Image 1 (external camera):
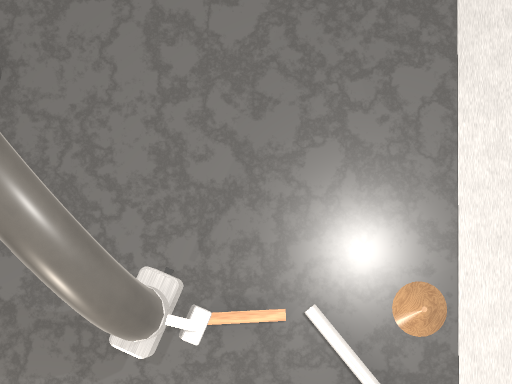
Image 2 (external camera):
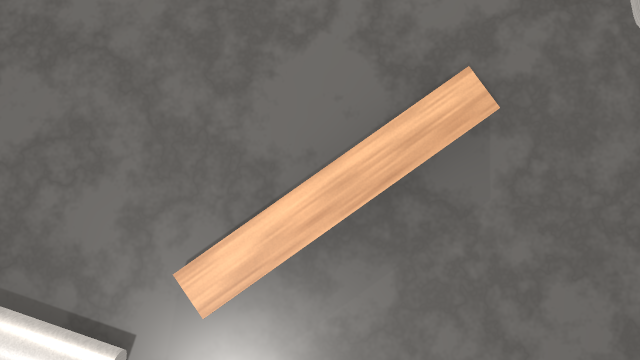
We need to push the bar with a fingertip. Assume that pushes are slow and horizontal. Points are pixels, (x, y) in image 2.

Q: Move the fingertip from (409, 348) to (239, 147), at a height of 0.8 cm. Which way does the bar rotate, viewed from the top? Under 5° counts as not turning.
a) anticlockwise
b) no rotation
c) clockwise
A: c
